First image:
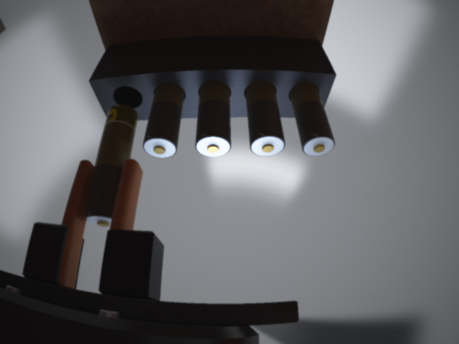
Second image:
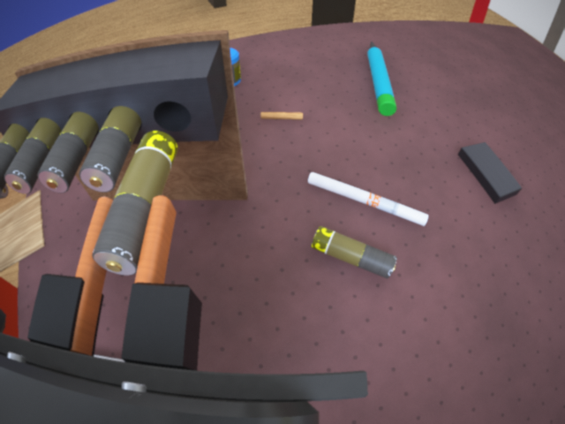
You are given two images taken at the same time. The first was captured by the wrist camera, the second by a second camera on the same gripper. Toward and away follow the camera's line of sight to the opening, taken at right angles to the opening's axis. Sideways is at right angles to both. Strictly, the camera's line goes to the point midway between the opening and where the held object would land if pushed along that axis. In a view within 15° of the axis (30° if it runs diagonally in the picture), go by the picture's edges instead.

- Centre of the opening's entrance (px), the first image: (127, 97)
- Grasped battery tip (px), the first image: (123, 114)
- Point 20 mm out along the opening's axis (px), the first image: (117, 128)
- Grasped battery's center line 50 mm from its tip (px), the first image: (103, 221)
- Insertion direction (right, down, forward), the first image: [-0.02, -0.86, 0.51]
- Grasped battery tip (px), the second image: (159, 145)
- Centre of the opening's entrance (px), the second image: (172, 117)
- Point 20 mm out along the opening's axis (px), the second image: (158, 152)
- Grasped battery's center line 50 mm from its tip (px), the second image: (114, 264)
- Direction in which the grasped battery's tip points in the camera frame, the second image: [0.03, -0.79, 0.61]
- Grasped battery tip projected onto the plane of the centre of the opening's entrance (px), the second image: (168, 121)
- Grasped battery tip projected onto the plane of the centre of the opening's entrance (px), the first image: (130, 94)
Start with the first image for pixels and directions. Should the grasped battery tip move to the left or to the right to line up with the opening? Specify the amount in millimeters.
Left, 0.6 mm
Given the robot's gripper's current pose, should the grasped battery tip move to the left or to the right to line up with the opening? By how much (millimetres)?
Left, 0.6 mm
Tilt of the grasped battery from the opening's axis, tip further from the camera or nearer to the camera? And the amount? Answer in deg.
Nearer, 2°
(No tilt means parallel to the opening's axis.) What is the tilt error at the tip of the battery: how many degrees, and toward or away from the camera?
2° toward the camera
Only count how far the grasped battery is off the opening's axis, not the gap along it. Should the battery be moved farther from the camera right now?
Yes
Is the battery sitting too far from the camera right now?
No
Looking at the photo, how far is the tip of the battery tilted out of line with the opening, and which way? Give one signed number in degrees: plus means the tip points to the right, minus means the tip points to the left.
-3°
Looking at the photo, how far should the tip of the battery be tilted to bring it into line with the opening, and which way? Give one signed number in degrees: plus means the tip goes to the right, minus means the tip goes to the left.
3°
